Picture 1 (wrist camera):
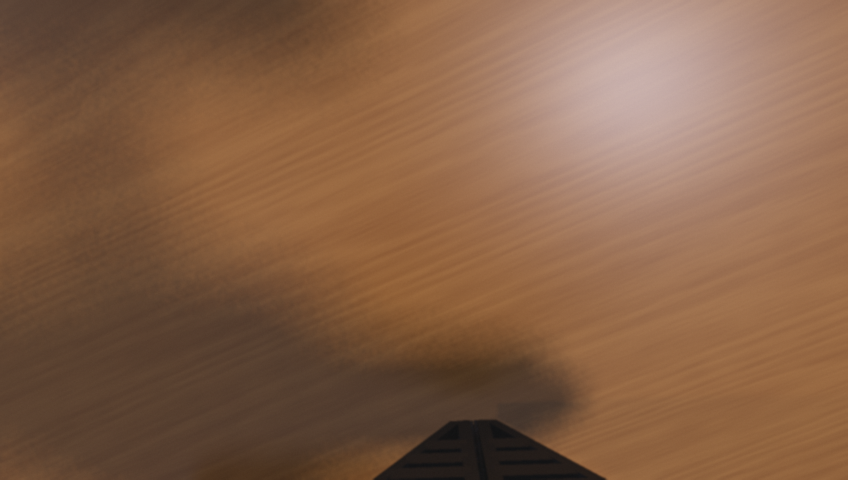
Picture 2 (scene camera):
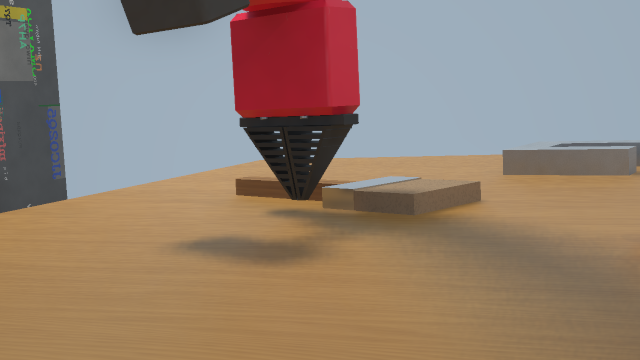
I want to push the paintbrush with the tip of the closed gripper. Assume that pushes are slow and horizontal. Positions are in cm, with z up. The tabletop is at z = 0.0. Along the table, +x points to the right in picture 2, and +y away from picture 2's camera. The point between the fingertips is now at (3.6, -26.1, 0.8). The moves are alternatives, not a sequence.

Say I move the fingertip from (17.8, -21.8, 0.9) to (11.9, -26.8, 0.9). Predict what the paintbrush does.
It slides, and turns clockwise by about 20° (seen from above).

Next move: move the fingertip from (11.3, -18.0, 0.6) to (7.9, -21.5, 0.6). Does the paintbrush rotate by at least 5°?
No.

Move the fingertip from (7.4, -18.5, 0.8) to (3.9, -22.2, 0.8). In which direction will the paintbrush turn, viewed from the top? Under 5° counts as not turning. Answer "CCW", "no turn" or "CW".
CCW

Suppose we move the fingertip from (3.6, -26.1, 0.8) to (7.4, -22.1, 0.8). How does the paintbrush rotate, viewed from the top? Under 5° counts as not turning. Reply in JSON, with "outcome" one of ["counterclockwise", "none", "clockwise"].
{"outcome": "none"}

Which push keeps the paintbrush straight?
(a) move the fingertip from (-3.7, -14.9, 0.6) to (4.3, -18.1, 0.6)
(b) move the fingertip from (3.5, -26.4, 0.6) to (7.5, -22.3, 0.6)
(b)

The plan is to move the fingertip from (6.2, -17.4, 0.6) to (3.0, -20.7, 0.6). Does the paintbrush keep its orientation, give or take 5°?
No.

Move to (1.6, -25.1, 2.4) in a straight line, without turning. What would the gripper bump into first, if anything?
Nothing

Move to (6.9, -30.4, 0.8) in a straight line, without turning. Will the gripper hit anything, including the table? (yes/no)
no

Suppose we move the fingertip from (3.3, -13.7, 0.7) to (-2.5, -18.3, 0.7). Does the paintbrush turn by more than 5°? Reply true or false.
true

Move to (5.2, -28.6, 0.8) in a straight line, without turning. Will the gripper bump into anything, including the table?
No.
